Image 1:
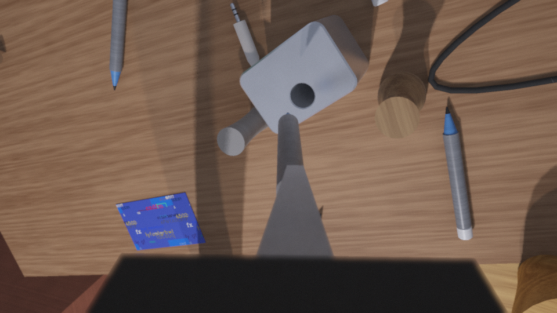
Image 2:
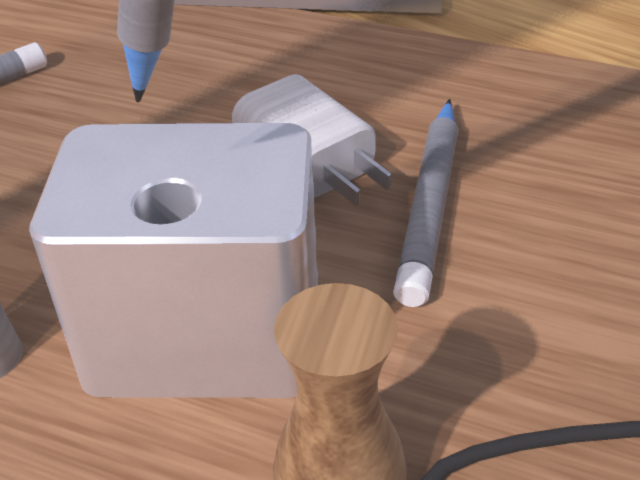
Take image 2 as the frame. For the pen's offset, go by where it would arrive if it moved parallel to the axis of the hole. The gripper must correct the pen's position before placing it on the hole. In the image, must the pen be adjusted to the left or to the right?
To the right
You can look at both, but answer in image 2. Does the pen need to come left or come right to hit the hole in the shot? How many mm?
Right, 1.9 mm
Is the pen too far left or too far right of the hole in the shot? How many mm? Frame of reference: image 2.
Left, 1.9 mm
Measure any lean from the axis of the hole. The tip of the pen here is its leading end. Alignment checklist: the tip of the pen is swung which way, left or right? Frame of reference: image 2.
left
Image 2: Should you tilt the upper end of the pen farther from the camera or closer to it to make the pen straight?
farther
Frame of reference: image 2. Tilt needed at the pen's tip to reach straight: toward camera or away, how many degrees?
Toward, 13.9°
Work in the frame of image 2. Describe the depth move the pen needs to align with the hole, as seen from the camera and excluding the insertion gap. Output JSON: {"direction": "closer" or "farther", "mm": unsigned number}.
{"direction": "farther", "mm": 1.6}
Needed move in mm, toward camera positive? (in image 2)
-1.6 mm
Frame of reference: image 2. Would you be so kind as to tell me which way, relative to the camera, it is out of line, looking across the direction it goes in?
Toward the camera
